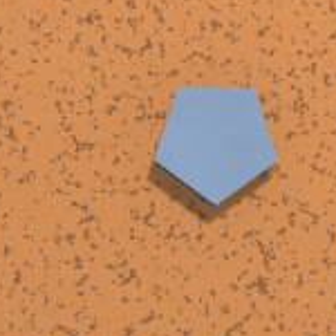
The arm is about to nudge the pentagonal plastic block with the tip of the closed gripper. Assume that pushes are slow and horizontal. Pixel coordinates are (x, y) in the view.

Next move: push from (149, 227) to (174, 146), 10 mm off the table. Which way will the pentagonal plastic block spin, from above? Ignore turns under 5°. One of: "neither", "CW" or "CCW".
CW
